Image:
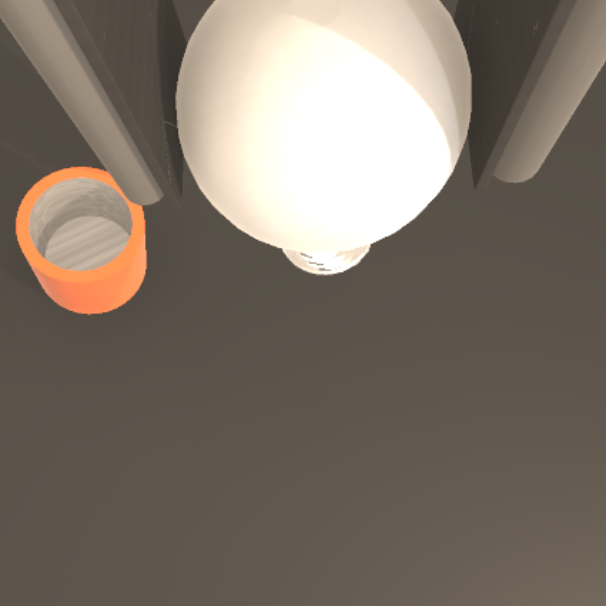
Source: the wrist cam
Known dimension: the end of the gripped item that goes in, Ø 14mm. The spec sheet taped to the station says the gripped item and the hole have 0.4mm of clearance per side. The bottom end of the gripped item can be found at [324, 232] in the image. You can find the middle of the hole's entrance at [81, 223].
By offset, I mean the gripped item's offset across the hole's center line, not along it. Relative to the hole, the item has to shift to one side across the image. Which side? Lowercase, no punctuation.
left
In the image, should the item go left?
Yes
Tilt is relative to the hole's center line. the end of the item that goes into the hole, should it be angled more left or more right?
left
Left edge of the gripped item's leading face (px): [279, 228]
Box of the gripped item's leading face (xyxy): [279, 190, 371, 275]
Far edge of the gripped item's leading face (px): [329, 190]
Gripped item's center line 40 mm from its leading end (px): [317, 50]
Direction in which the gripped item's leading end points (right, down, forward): [0.14, 0.30, 0.94]
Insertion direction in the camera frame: [-0.13, 0.29, 0.95]
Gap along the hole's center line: 4.0 mm
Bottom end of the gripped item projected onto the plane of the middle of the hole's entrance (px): [318, 242]
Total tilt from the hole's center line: 15°
